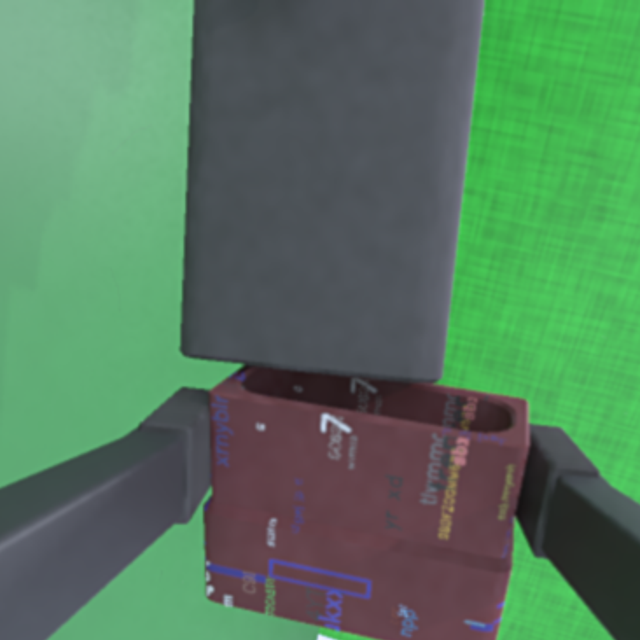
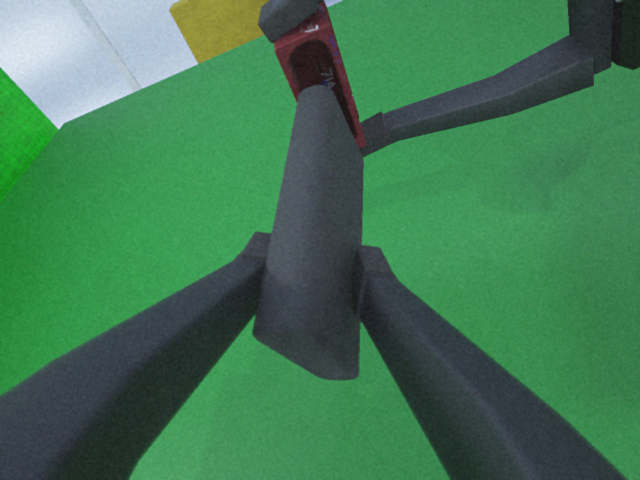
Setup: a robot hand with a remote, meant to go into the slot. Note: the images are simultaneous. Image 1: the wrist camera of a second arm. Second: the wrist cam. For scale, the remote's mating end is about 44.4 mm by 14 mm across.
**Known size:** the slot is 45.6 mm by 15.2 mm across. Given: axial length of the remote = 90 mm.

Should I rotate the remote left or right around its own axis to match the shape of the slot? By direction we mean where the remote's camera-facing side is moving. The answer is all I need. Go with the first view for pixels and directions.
Left
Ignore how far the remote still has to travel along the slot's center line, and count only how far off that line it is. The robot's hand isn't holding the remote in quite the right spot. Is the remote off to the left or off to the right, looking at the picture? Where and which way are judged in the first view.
It's off to the left.
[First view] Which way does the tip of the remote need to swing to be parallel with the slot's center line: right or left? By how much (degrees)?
1° right
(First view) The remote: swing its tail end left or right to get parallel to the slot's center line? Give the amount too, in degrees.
1° left
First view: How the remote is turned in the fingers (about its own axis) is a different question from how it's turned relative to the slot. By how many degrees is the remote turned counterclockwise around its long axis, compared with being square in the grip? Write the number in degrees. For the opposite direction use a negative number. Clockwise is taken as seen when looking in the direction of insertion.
30
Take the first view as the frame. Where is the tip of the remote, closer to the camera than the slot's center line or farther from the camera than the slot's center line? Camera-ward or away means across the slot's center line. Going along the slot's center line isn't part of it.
Farther
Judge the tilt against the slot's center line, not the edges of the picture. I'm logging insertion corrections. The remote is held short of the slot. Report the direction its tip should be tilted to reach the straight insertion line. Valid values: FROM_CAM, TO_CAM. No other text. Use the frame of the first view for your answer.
FROM_CAM
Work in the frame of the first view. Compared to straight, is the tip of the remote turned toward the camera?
Yes
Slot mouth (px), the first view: [375, 394]
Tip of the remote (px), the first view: [311, 367]
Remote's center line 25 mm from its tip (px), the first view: [323, 215]
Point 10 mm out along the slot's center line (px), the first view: [381, 337]
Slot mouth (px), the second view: [326, 103]
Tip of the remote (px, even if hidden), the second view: [333, 133]
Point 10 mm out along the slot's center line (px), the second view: [330, 117]
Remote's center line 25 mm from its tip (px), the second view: [329, 178]
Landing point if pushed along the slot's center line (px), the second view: [332, 129]
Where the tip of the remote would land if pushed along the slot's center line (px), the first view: [310, 381]
